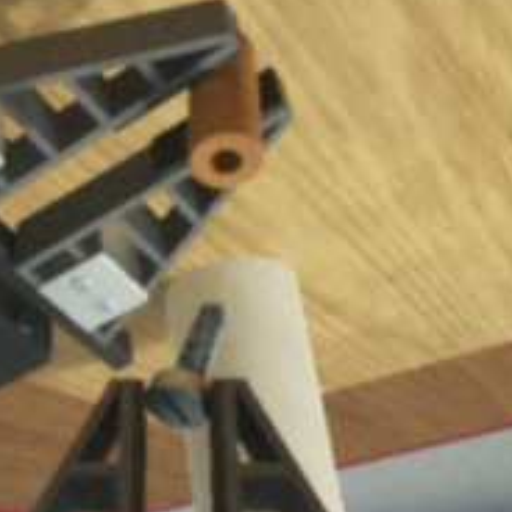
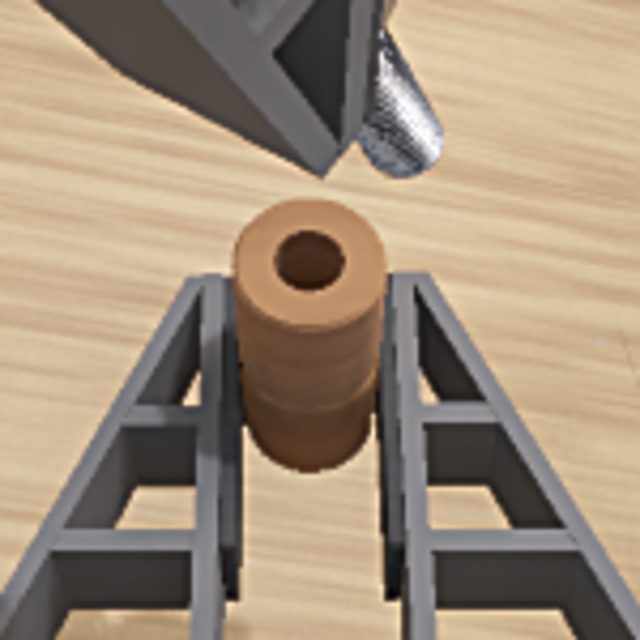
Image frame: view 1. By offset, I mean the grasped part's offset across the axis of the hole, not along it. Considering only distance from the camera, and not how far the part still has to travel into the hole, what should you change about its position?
Move it closer to the camera

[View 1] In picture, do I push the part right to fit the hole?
Yes

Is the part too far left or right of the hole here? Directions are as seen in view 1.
left

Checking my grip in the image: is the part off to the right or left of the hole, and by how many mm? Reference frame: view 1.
Left, 3.0 mm

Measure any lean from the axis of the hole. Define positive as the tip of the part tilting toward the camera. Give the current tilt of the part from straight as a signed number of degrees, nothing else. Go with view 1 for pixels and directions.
-12

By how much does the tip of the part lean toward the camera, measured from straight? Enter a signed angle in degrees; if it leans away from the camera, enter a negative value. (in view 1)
-12°

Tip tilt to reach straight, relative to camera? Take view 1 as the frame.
12° toward the camera.

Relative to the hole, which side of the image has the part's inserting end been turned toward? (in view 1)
Right
